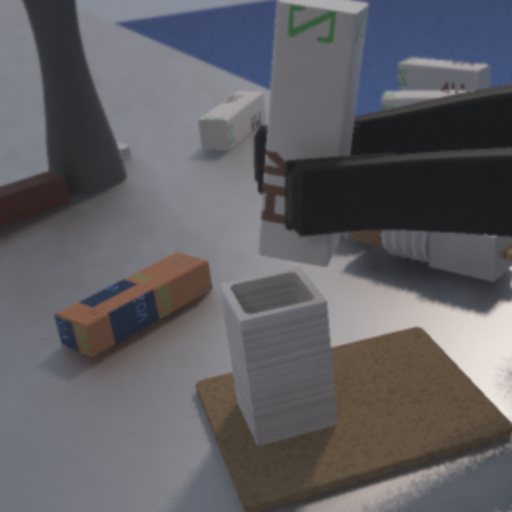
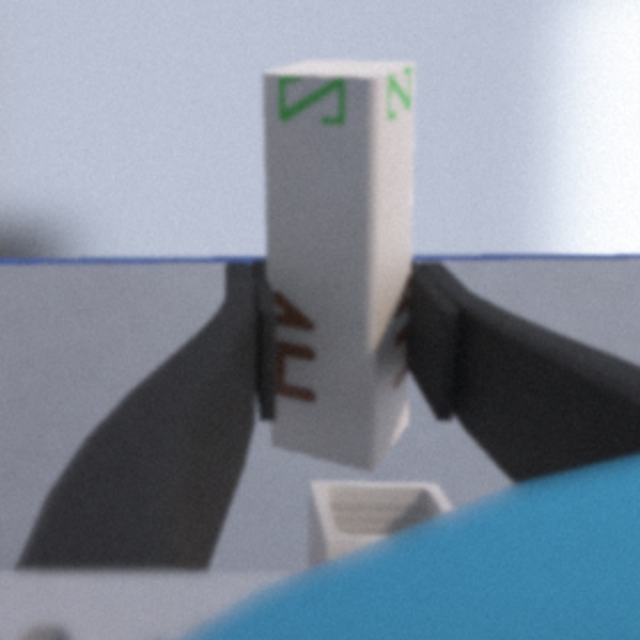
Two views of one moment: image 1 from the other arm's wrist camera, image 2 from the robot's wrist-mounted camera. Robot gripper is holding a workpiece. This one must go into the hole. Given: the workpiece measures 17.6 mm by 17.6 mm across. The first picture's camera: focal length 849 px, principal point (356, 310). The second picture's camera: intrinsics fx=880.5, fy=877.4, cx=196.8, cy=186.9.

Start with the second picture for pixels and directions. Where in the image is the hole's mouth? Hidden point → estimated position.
(386, 509)

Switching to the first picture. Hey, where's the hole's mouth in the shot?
(271, 292)

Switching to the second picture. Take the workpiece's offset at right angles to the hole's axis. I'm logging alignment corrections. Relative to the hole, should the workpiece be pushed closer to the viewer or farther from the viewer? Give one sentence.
It should be pushed farther from the viewer.

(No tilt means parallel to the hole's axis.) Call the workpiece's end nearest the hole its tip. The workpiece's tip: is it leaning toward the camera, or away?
away

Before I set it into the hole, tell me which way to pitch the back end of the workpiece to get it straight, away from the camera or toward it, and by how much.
Away from the camera by 10°

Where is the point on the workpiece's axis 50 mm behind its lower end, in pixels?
(339, 130)

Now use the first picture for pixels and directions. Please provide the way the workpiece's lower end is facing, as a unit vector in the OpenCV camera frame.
[-0.12, 0.88, 0.47]

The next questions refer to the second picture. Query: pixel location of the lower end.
(339, 433)

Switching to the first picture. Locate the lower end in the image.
(299, 247)

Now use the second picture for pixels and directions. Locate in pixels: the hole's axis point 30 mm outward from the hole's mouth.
(391, 336)

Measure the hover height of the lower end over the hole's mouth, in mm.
15.5 mm

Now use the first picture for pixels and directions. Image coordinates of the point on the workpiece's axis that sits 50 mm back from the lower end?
(320, 45)

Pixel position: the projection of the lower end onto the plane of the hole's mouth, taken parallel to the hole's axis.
(305, 301)

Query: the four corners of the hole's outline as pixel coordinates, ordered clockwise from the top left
(228, 285), (294, 270), (316, 299), (246, 315)

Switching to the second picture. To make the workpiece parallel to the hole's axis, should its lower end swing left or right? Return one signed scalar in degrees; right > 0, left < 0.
-1

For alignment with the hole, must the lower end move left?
No

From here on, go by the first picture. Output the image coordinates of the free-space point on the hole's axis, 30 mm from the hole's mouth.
(258, 186)

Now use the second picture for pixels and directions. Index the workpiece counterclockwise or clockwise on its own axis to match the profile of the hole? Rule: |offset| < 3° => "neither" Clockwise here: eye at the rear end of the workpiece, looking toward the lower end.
Counterclockwise

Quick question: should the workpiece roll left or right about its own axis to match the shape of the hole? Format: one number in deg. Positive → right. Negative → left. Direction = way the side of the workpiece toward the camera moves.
30

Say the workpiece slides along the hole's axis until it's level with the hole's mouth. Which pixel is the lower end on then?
(337, 525)

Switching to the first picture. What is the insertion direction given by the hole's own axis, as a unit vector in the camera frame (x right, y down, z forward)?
[0.06, 0.88, 0.48]

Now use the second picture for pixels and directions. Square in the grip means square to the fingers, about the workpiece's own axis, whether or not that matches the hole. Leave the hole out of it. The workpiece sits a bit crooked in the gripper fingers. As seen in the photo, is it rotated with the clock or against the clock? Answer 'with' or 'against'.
with

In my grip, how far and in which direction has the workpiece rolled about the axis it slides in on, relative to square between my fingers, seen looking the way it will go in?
30° clockwise
